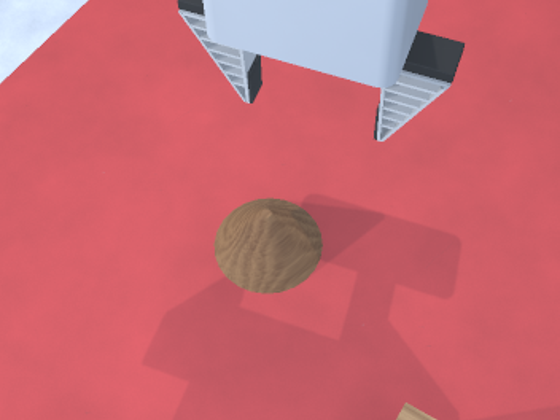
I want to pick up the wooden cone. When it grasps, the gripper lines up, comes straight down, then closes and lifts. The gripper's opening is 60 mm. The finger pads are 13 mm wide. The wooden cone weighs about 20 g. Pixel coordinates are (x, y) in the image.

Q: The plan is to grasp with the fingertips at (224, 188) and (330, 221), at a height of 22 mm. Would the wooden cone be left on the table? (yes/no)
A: yes
